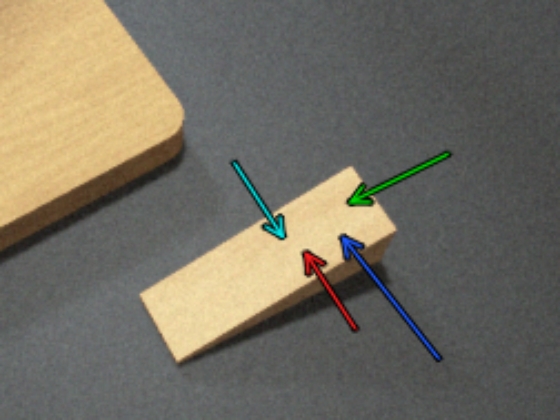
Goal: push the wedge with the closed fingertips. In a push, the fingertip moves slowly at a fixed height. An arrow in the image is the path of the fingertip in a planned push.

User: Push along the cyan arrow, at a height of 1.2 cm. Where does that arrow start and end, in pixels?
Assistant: From (234, 162) to (282, 236)

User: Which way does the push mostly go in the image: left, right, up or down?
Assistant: down

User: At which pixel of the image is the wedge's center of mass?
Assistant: (289, 256)

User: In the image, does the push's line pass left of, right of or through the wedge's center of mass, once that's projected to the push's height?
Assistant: Through it

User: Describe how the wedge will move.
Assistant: It slides along with almost no turn.
